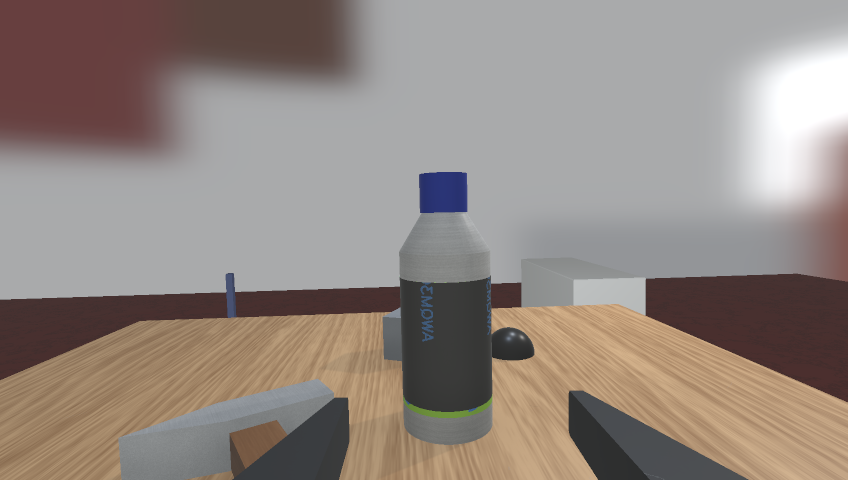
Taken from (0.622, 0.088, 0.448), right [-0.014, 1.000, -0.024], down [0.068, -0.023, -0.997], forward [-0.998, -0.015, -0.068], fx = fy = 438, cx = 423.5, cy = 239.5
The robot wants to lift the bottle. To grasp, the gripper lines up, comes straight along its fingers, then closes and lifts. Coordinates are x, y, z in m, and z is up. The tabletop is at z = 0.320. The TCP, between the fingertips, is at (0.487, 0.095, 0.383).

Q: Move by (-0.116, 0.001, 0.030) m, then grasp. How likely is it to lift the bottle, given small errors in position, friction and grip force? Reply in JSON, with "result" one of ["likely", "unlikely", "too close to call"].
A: {"result": "likely"}

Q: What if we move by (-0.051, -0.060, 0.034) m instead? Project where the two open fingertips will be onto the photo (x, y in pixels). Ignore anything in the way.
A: (228, 287) and (391, 283)

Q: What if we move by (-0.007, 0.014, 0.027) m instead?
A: (392, 327) and (604, 322)
